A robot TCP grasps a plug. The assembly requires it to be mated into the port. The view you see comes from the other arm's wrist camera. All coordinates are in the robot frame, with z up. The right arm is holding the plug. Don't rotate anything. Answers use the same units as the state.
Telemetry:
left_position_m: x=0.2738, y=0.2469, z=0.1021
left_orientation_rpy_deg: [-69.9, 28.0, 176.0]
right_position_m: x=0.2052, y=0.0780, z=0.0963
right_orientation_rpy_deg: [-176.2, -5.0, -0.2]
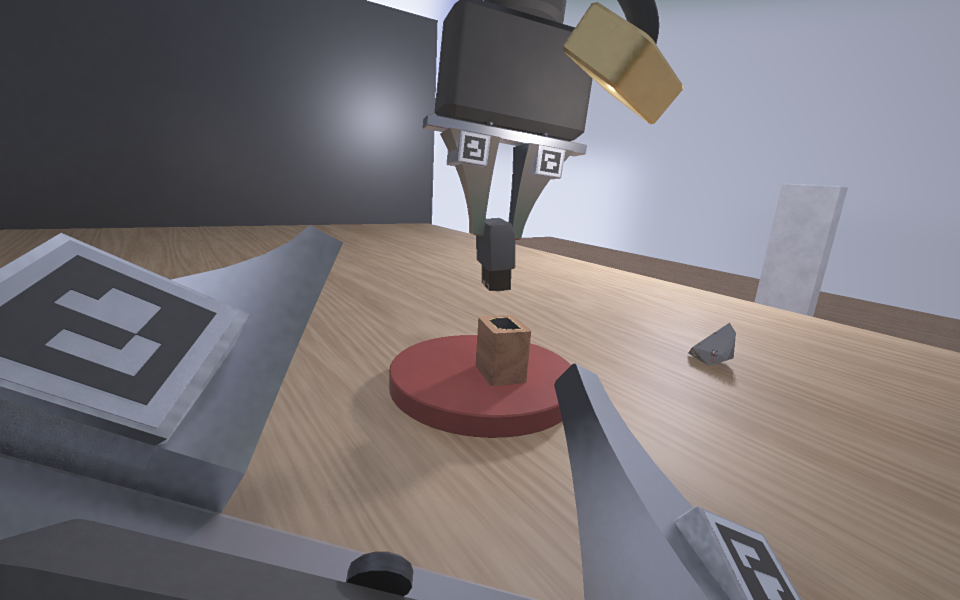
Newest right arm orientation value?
[-176.2, -5.0, -0.2]
